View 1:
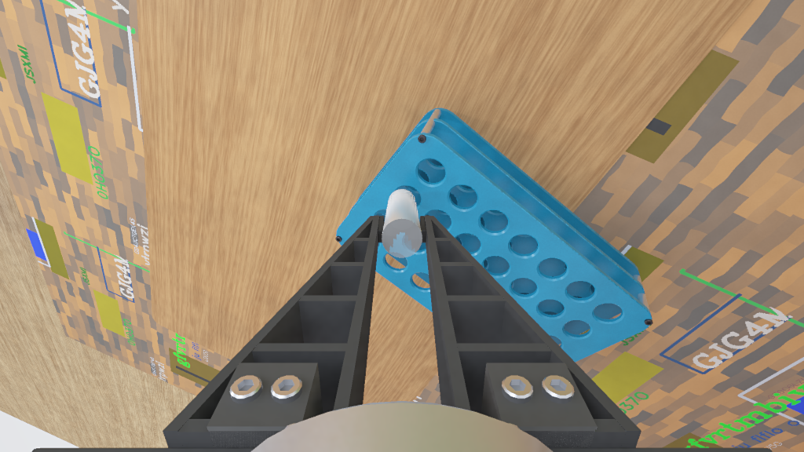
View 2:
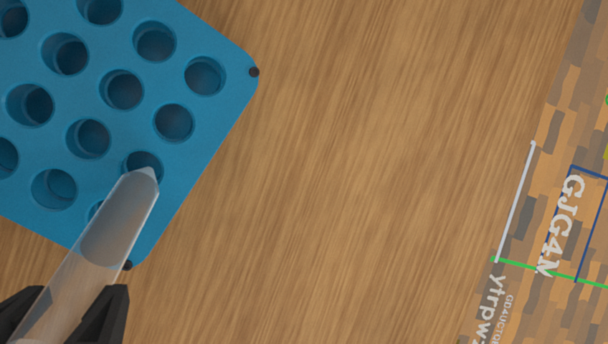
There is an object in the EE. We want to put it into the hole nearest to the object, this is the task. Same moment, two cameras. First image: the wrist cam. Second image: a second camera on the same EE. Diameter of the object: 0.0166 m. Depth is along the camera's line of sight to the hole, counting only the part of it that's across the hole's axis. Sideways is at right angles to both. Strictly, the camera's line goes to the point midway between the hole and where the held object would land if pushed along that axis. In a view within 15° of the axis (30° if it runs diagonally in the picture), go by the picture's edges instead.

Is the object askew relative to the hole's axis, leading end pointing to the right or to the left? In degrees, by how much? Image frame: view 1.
left, 5 degrees

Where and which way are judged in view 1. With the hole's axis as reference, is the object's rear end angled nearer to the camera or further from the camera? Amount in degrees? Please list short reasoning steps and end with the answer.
Leading end at (401, 198)
50 mm back along its center line: (401, 214)
If it were straight, that would be at (377, 245)
The difference has a component of 31.9 px nearer to the camera
At about 1.45 px/mm, that's 31.9 / 1.45 = 22.0 mm
Its rear end leans asin(22.0 / 50) = 26° that way, so its leading end points further from the camera
Answer: nearer, 26 degrees

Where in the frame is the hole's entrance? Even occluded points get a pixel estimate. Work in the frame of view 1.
(407, 198)

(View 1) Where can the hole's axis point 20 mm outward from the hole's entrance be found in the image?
(398, 215)

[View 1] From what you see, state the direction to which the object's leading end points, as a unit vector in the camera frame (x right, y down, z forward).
[0.00, -0.24, 0.97]

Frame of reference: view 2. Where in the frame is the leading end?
(149, 170)

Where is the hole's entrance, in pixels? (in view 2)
(141, 170)

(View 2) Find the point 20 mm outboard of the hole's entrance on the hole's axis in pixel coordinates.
(137, 177)

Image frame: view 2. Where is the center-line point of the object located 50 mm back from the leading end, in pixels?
(106, 243)

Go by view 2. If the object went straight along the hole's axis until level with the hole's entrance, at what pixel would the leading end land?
(149, 170)

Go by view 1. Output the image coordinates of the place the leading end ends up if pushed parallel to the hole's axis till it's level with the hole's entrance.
(402, 197)

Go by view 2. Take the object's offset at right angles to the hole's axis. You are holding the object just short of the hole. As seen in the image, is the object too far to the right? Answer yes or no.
Yes

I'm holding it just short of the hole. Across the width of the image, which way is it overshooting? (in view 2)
To the right.
